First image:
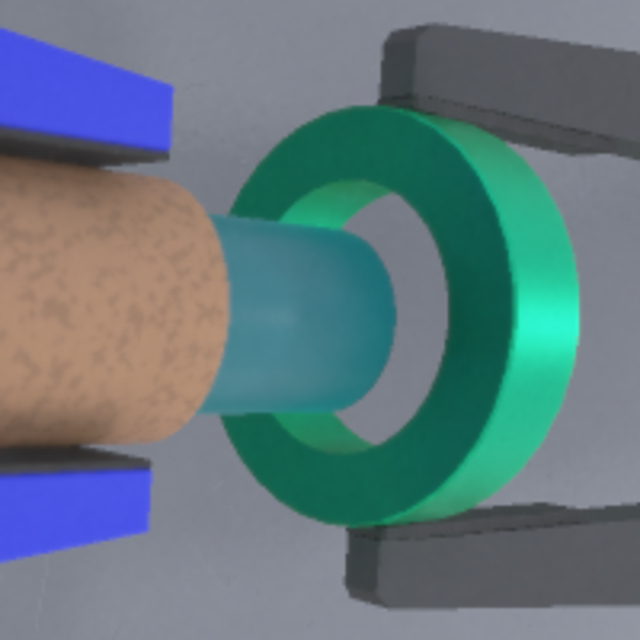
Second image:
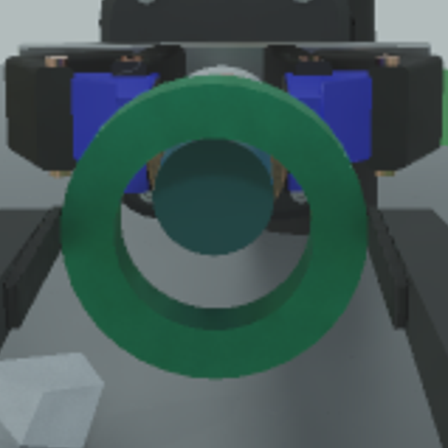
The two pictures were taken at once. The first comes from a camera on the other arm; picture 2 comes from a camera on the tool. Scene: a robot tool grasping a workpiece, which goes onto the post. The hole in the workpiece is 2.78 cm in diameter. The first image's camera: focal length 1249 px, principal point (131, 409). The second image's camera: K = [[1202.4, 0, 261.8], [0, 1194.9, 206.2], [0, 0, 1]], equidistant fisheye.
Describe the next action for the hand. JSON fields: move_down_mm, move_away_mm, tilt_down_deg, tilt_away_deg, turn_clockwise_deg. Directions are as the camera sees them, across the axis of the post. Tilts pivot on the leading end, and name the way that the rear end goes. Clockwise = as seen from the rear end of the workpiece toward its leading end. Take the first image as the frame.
{"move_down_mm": 0.4, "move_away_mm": -2.2, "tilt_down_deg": 0, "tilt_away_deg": 0, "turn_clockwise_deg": 0}
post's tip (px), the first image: (325, 321)
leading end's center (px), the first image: (338, 317)
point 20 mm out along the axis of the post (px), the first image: (454, 328)
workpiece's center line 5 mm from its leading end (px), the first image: (371, 319)
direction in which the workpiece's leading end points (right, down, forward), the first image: [-0.80, 0.01, -0.61]
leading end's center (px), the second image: (215, 218)
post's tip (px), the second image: (213, 197)
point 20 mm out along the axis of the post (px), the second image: (208, 233)
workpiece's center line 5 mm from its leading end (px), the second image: (214, 227)
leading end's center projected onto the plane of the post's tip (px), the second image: (216, 211)
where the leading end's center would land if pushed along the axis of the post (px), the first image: (309, 316)
